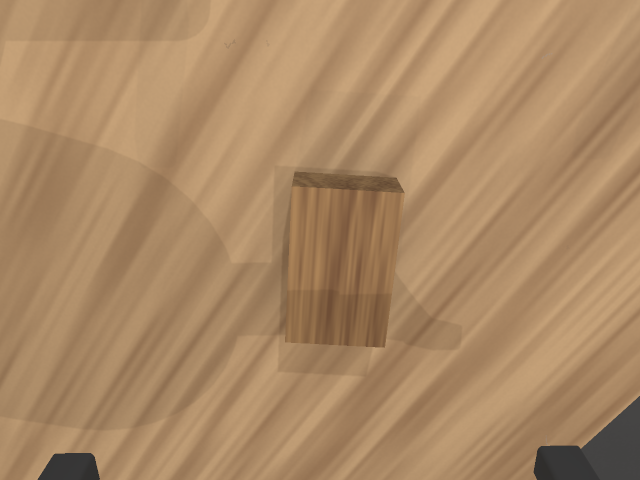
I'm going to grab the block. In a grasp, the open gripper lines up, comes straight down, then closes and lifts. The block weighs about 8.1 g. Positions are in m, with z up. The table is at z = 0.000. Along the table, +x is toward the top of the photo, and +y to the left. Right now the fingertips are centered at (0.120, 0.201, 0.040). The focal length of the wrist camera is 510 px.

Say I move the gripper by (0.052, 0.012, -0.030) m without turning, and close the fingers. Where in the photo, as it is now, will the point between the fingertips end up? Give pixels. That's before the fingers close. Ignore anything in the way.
(263, 180)

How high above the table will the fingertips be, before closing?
0.010 m

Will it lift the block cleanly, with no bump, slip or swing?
No.
